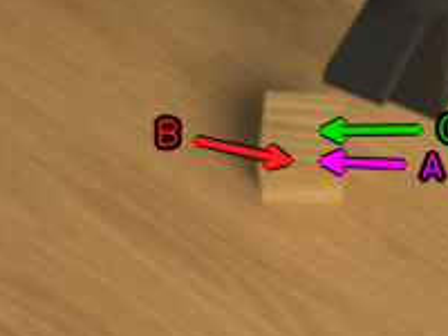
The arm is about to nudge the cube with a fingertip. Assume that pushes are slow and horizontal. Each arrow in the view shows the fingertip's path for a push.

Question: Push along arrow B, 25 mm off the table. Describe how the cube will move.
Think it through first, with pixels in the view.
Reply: The push goes from [198, 140] to [287, 160].
In the view, it goes mostly right.
The center of mass is at [304, 149]. Projected to the push's height, it's at [303, 137].
The push's line passes below the center of mass.
Pushing right, below the center of mass, turns it counterclockwise.
Answer: It slides, and turns counterclockwise by about 35° (seen from above).
